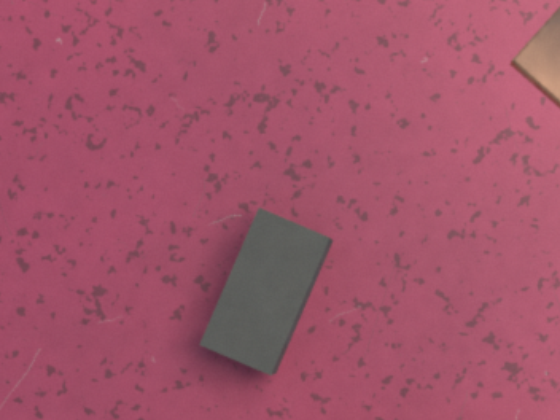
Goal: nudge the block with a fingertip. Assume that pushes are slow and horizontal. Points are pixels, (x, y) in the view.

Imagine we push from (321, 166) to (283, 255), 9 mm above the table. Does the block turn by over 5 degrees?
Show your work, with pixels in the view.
In the view, it goes mostly down.
The center of mass is at (267, 291).
The push's line passes through the center of mass.
Pushing down, through the center of mass, slides it with almost no turn.
Answer: No
